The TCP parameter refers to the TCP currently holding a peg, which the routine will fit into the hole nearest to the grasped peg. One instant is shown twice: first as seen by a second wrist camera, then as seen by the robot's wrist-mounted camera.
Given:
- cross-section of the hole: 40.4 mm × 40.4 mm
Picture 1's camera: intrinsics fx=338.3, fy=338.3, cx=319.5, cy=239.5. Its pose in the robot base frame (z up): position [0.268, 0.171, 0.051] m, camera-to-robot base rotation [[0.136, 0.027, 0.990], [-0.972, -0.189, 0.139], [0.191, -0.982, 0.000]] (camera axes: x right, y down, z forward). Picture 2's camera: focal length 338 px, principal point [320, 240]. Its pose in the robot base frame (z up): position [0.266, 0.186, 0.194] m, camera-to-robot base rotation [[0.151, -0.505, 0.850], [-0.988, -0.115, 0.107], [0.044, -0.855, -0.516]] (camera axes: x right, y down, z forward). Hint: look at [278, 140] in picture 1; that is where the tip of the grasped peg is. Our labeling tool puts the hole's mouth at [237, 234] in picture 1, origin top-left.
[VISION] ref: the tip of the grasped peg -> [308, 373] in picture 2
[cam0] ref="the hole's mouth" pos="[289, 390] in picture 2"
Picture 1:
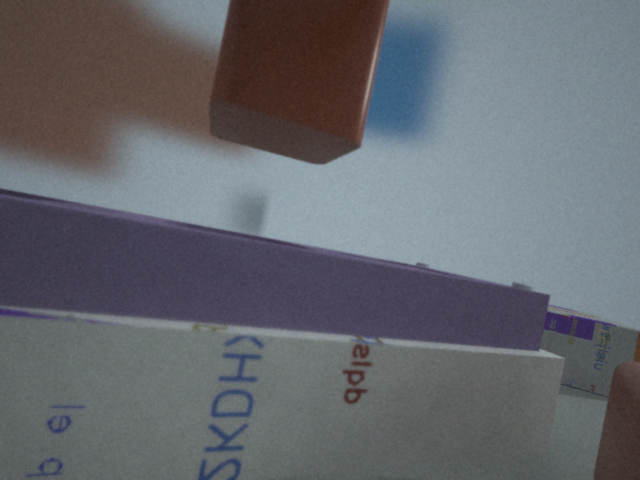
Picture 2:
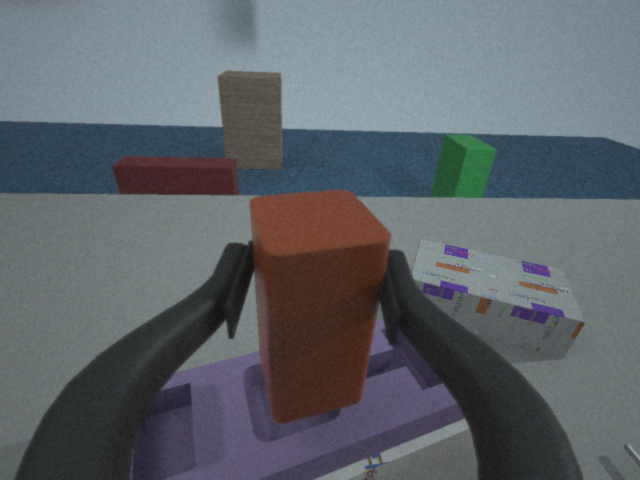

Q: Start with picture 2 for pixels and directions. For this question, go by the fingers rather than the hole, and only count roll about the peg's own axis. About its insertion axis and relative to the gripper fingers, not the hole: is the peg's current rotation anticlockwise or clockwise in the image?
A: anticlockwise

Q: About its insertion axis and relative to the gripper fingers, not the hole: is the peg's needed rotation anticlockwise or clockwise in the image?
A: clockwise

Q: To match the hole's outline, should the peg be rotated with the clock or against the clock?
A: against

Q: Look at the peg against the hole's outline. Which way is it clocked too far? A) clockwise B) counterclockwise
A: A

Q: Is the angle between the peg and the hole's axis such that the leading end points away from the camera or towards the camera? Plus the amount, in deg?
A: 0 degrees

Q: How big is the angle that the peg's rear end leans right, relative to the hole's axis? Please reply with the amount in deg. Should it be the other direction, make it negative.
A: 0

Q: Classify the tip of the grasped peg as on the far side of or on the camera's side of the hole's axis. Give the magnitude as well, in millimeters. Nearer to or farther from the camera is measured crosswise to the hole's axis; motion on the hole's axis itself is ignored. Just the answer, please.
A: camera's side, 11.0 mm
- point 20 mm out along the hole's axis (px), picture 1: [250, 168]
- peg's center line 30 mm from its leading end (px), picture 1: [300, 29]
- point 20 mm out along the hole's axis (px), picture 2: [289, 363]
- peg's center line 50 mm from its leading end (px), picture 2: [312, 276]
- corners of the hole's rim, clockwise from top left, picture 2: [240, 368], [314, 348], [345, 415], [256, 447]
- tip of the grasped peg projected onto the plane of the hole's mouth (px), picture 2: [306, 412]
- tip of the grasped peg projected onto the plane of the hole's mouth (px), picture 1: [259, 239]
